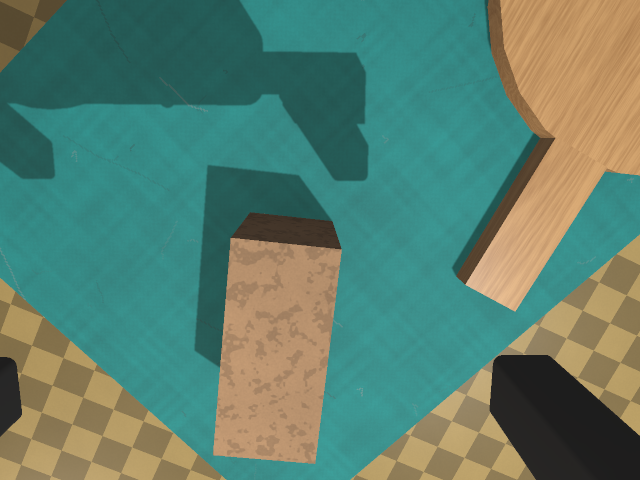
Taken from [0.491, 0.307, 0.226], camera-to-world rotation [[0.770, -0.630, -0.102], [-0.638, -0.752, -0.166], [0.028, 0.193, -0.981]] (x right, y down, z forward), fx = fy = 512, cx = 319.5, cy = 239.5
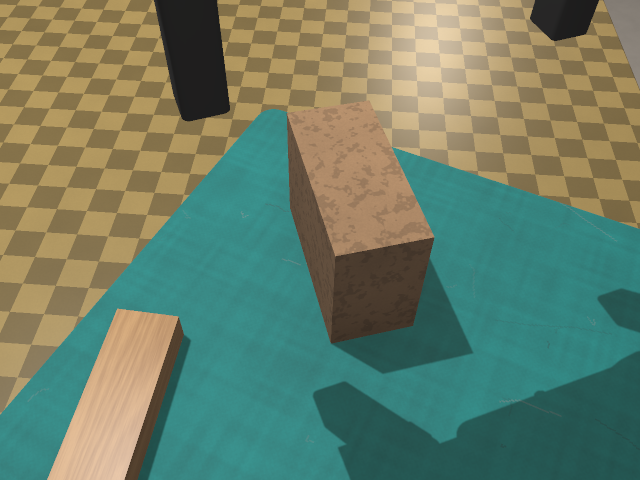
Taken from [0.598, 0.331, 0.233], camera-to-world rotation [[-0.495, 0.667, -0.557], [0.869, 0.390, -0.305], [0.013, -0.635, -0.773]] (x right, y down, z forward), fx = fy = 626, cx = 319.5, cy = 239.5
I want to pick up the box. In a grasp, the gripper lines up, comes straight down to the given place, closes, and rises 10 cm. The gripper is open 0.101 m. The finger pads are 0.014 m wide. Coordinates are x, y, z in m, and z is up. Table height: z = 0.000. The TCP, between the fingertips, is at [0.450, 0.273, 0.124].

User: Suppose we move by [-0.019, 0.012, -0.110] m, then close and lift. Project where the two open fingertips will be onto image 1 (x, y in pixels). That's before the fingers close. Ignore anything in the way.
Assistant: [108, 271] and [346, 271]

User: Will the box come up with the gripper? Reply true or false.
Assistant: true

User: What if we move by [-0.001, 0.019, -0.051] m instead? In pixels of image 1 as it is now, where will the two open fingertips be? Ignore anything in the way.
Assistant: [62, 265] and [393, 266]

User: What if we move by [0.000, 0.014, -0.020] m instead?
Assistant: [23, 309] and [430, 309]

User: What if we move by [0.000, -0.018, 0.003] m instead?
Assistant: [74, 453] and [542, 448]
